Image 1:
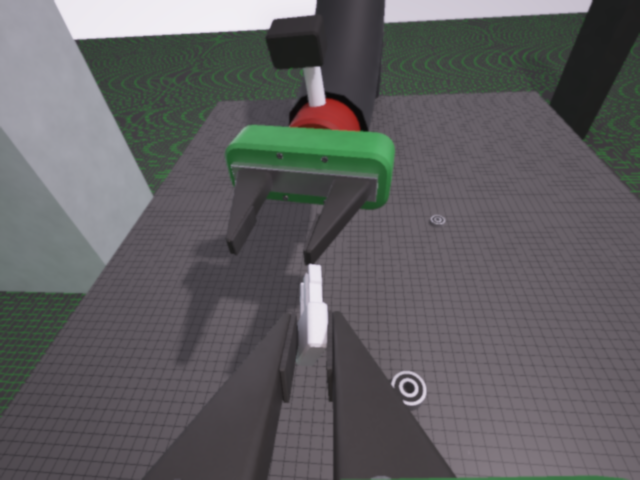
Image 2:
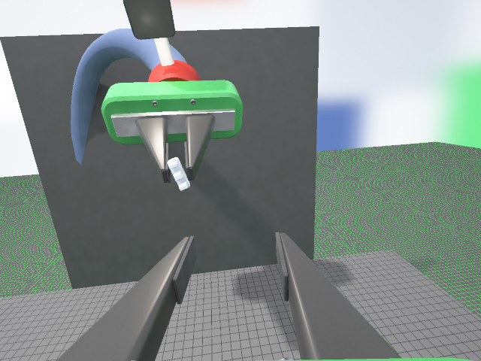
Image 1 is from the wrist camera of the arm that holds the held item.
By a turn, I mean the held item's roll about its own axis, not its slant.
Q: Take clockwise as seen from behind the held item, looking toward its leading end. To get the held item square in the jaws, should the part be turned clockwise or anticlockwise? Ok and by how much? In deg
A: 19° anticlockwise

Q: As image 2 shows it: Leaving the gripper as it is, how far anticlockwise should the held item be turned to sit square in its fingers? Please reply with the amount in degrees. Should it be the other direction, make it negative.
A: -19
